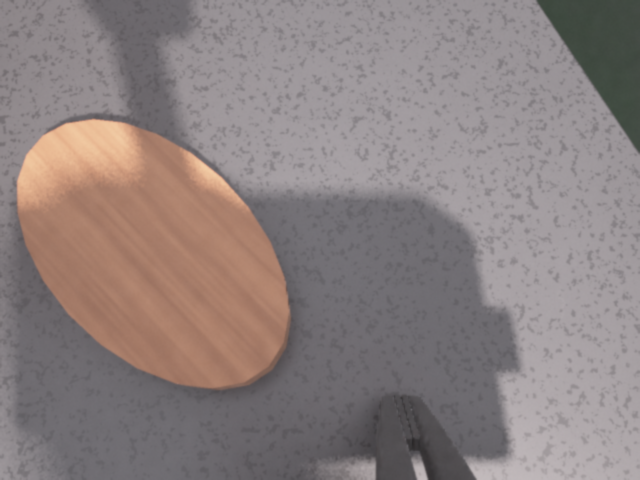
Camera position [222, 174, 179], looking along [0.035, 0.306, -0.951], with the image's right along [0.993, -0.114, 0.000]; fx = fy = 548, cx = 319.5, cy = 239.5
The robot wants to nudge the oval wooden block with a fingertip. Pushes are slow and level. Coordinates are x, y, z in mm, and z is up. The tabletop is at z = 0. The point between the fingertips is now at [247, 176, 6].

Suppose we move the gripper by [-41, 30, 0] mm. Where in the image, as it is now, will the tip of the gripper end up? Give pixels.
[256, 317]

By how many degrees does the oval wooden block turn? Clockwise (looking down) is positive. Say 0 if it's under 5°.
0

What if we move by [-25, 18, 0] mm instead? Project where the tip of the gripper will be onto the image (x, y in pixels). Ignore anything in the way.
[312, 350]
